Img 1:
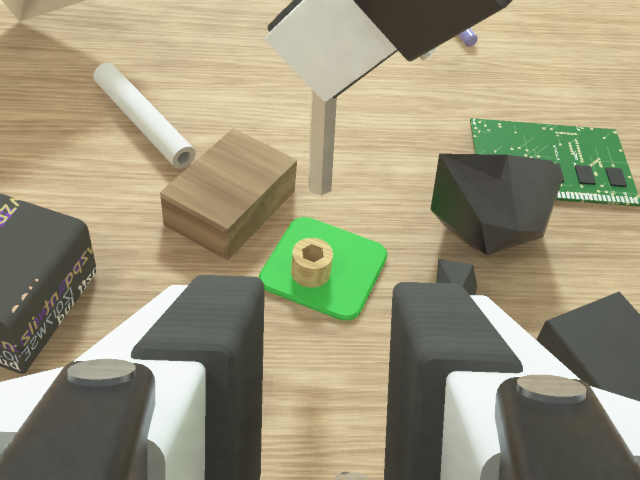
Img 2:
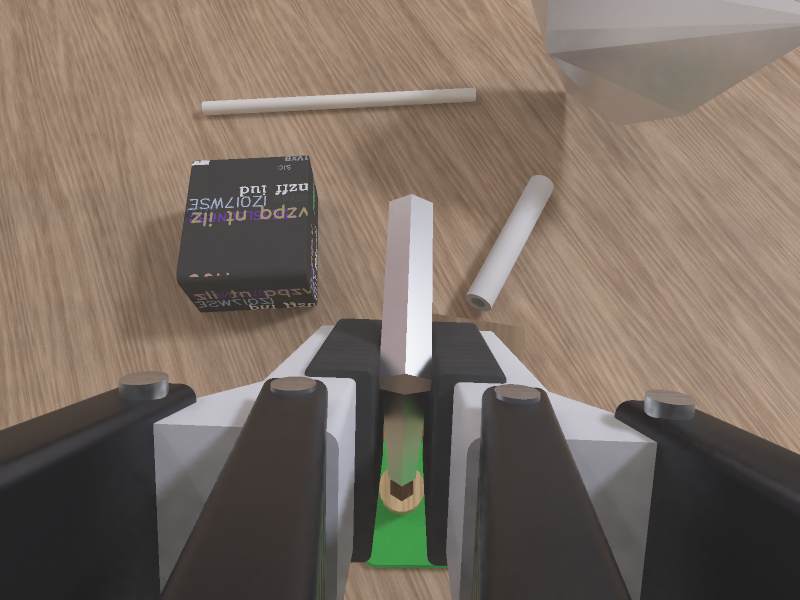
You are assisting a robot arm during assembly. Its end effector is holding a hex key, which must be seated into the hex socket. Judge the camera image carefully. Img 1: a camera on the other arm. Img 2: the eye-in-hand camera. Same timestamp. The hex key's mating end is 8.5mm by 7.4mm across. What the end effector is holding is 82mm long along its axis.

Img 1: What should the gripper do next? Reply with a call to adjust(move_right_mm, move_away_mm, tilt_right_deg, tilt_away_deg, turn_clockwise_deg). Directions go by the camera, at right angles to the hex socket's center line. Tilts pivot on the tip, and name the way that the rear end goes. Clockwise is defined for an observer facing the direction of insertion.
adjust(0.1, 0.0, 3, -1, -2)
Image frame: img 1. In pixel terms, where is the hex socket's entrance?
(312, 253)
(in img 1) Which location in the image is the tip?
(319, 188)
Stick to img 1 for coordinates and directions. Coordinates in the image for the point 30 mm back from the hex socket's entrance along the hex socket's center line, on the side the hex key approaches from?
(319, 196)
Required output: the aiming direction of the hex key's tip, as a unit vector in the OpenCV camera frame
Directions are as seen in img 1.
[-0.03, 0.67, 0.74]
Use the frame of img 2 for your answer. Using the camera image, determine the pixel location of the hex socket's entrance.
(401, 487)
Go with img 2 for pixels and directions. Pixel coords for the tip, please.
(402, 470)
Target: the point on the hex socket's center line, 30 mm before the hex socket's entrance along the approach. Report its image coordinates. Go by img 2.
(402, 473)
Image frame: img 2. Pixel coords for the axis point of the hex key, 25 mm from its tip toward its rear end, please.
(403, 447)
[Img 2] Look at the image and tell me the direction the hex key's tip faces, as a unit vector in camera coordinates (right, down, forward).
[0.00, 0.50, 0.87]
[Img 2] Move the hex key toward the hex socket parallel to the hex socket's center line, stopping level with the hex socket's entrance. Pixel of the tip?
(401, 486)
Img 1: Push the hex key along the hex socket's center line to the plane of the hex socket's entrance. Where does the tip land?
(312, 253)
